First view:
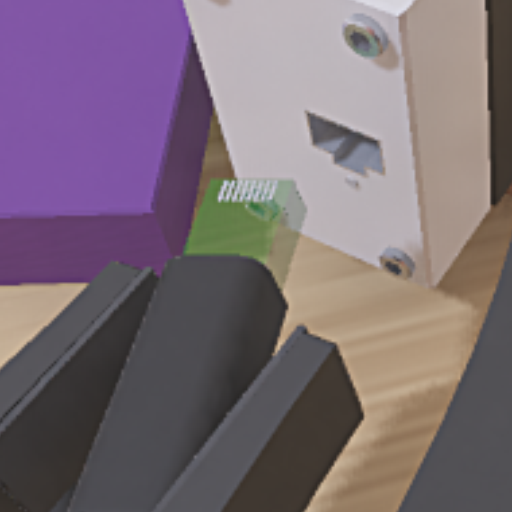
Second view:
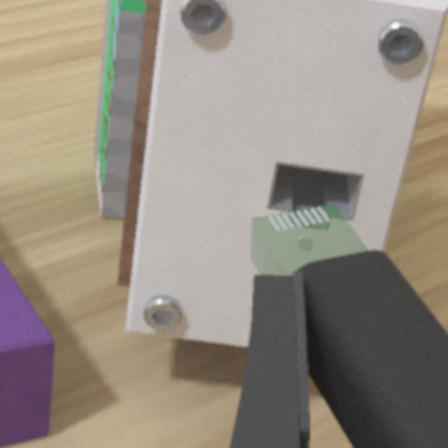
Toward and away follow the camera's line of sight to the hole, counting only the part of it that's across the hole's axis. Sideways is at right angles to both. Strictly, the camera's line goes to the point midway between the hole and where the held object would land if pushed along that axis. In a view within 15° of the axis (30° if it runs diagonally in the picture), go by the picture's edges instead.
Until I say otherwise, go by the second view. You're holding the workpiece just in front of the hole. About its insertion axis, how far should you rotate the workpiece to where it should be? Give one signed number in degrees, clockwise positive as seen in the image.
+8°

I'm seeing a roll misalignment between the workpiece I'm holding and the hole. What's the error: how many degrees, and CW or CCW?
8° CCW

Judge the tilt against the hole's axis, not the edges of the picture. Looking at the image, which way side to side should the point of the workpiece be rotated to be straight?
Right

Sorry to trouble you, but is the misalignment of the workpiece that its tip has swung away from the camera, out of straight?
No

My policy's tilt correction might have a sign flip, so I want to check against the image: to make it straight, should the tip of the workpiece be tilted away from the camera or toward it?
The tip should be tilted away from the camera.

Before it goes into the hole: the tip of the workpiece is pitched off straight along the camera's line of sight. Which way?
Toward the lens

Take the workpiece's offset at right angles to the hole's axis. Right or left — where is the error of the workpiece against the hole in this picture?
Left

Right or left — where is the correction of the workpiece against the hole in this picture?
Right

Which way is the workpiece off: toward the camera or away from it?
Toward the camera, 2.4 mm.
